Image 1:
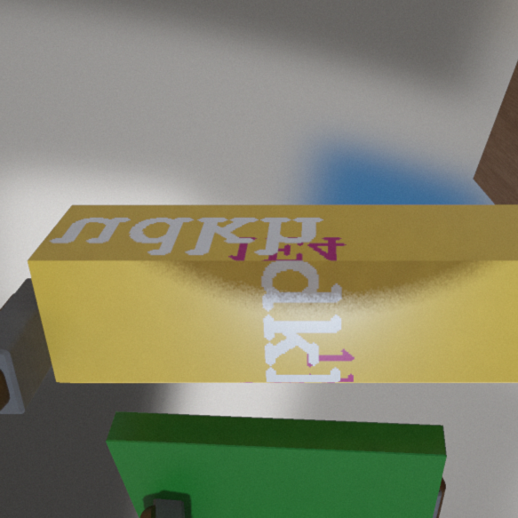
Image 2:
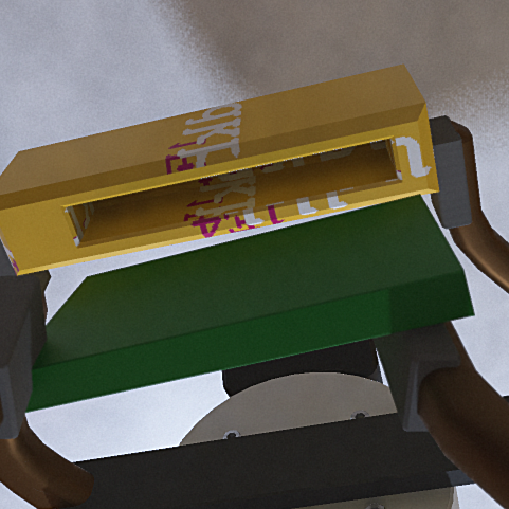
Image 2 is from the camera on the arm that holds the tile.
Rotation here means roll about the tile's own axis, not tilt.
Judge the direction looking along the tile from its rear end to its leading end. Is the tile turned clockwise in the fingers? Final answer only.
No
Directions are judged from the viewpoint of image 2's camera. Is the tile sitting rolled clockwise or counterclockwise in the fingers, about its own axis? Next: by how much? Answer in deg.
Counterclockwise, 16.1°
